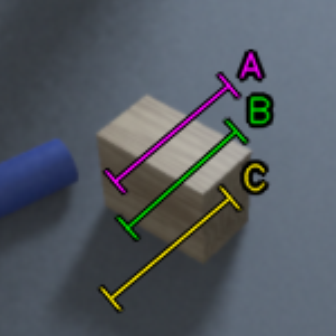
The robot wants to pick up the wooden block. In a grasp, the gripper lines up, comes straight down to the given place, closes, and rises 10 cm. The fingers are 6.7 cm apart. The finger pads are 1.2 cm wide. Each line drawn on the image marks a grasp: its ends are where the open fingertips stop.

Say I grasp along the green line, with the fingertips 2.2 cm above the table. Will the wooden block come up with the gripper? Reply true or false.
true
